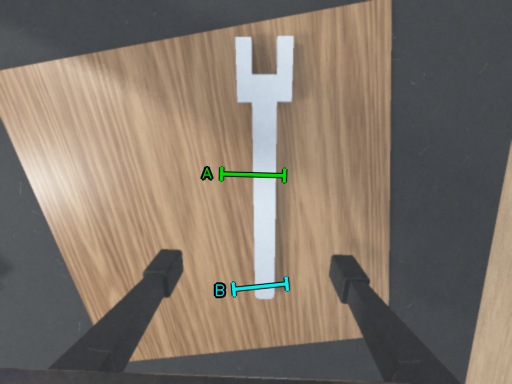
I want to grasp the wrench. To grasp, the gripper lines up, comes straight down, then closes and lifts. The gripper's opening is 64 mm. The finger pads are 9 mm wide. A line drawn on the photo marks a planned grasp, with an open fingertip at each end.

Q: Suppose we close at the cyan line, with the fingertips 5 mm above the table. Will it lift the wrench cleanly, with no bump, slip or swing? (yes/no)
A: no
